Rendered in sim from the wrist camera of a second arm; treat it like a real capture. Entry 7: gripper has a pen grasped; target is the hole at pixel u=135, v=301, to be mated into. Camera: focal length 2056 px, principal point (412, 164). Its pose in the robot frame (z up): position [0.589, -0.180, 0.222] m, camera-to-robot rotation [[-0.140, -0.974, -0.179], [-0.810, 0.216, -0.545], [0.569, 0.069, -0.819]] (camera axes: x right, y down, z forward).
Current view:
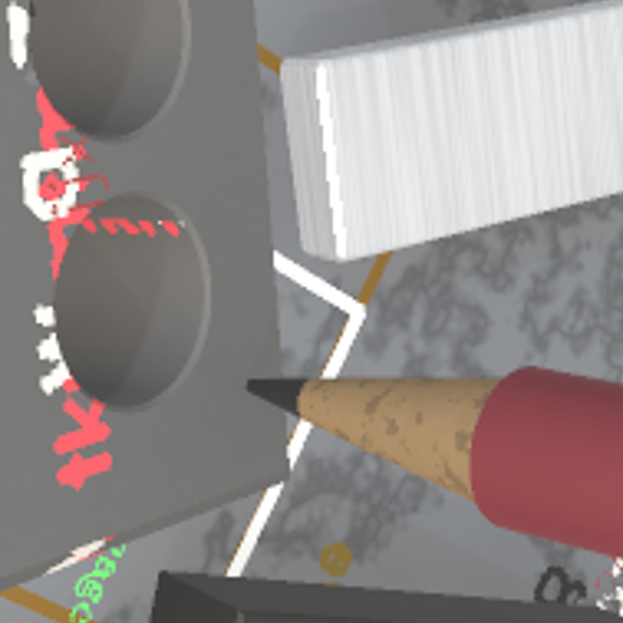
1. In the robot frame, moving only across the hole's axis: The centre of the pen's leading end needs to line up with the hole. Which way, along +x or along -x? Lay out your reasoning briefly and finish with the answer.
Move toward the bottom of the picture ≈ -3.8 mm, along [-0.94, 0.34, 0.10]
Move to the far side ≈ -9.2 mm, along [-0.35, -0.89, -0.30]
x: -3.8 × -0.94 + -9.2 × -0.35 = 6.8 mm
So: +x
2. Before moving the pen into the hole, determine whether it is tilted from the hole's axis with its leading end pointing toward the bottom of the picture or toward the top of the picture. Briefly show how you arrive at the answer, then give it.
Leading end at (251, 385)
20 mm back along its center line: (551, 454)
If it were straight, that would be at (564, 418)
The difference has a component of 36.7 px toward the bottom of the picture
At about 21.09 px/mm, that's 36.7 / 21.09 = 1.7 mm
Its tail end leans asin(1.7 / 20) = 5° that way, so its leading end points toward the top of the picture
So: Up
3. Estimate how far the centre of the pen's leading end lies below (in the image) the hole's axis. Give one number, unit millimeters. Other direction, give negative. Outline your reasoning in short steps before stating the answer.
Leading end at (251, 385), hole at (135, 301)
Gap along the axis ≈ 0.2 mm
Pushed straight in, it lands at (248, 385)
Its miss has a component of 73.0 px toward the bottom of the picture
Scale that way ≈ 19.25 px/mm
Offset = 73.0 / 19.25 = 3.8 mm
So: 3.8
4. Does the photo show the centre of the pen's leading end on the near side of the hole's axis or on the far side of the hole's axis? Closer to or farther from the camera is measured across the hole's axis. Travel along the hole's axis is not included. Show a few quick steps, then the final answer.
Leading end at (251, 385), hole at (135, 301)
Gap along the axis ≈ 0.2 mm
Pushed straight in, it lands at (248, 385)
Its miss has a component of 120.6 px to the far side
Scale that way ≈ 13.12 px/mm
Offset = 120.6 / 13.12 = 9.2 mm
So: Far side
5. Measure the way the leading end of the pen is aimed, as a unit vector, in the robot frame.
[0.08, 0.25, -0.96]
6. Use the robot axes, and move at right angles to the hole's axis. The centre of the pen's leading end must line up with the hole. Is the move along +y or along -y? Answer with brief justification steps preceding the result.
Move toward the bottom of the picture ≈ -3.8 mm, along [-0.94, 0.34, 0.10]
Move to the far side ≈ -9.2 mm, along [-0.35, -0.89, -0.30]
y: -3.8 × 0.34 + -9.2 × -0.89 = 6.9 mm
So: +y
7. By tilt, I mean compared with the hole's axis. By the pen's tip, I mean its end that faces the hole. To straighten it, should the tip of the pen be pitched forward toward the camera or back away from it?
The tip should be pitched forward toward the camera.
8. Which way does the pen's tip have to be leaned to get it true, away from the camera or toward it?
Toward
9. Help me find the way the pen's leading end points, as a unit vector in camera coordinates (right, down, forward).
[-0.76, -0.09, 0.64]
